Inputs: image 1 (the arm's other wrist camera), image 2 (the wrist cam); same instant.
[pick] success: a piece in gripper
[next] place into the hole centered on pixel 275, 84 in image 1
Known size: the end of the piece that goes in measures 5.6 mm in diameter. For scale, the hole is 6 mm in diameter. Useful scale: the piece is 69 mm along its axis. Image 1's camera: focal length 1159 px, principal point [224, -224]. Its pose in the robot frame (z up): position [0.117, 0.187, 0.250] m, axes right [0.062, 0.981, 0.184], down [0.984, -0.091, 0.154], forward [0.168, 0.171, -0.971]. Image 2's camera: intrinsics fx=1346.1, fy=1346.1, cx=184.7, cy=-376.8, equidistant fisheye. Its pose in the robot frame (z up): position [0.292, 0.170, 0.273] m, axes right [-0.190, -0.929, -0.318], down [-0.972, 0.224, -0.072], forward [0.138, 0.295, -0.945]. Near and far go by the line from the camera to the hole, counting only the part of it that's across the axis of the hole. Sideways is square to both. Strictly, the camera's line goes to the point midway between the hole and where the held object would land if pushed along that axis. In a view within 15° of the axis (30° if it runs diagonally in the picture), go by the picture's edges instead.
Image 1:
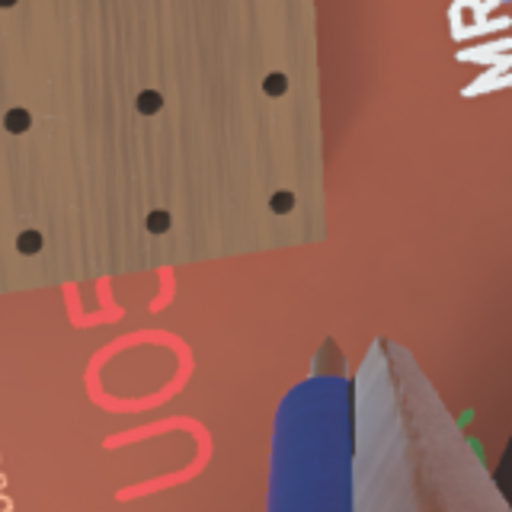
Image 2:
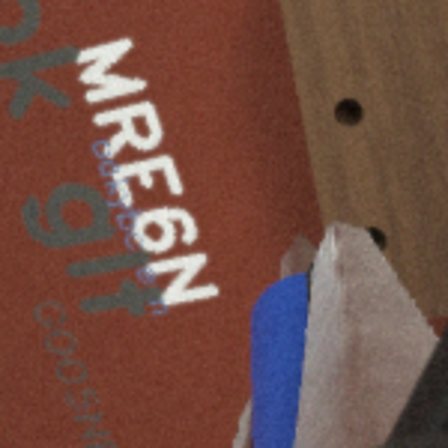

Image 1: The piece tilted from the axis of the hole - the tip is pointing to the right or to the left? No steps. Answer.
Right
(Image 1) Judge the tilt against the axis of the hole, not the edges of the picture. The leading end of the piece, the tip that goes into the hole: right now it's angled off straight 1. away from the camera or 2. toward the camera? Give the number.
1
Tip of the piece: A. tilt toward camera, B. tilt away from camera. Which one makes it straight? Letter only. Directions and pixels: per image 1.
A
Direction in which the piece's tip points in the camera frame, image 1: [0.09, -0.02, 1.00]
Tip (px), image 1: [329, 337]
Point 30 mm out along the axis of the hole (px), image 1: [311, 148]
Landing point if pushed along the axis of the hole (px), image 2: [398, 89]
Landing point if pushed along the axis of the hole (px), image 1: [228, 105]
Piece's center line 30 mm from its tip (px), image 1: [329, 459]
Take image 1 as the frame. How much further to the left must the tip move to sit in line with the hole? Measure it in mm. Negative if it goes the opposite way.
-11.2
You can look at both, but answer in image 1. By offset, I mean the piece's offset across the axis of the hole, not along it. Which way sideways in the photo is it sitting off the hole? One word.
left
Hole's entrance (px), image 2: [348, 112]
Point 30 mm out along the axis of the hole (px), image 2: [313, 158]
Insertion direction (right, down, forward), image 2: [0.32, 0.07, 0.95]
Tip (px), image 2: [299, 236]
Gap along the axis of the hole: 80.6 mm
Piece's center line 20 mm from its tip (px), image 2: [307, 306]
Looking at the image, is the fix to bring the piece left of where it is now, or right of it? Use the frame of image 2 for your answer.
The fix is to bring it left.
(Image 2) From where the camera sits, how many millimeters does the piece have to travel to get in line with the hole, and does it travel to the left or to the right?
9.8 mm, to the left
